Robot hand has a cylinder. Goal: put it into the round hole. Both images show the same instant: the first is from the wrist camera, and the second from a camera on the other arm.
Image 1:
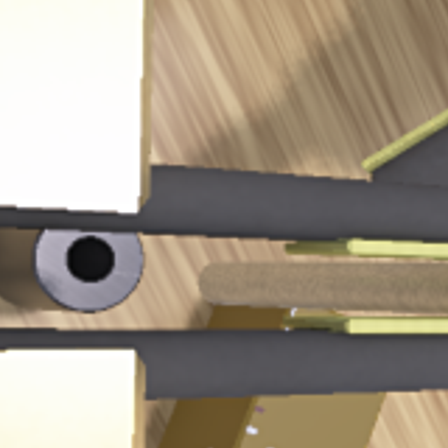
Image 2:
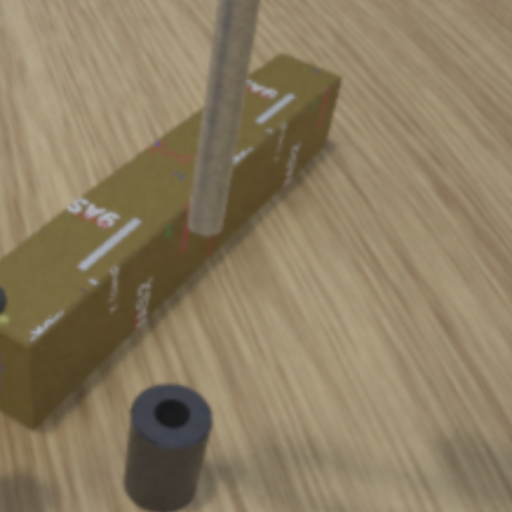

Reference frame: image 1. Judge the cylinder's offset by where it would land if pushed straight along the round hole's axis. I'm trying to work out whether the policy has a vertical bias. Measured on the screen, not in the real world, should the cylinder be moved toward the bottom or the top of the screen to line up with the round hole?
Top
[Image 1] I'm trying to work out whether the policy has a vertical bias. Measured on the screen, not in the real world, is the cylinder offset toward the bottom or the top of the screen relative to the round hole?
Bottom
